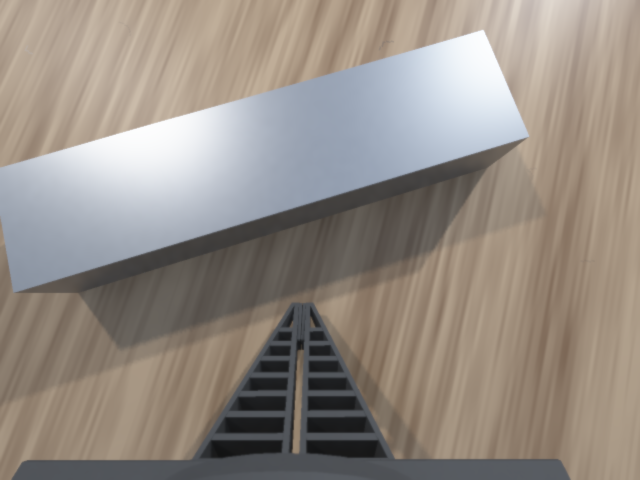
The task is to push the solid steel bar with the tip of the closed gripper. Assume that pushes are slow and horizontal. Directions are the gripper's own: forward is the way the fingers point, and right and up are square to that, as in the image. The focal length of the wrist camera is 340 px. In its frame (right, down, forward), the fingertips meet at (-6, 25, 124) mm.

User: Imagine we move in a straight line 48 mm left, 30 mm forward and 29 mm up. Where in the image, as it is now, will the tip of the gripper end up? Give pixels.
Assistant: (177, 197)

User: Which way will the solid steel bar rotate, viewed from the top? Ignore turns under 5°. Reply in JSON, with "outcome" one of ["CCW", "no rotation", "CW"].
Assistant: {"outcome": "CW"}
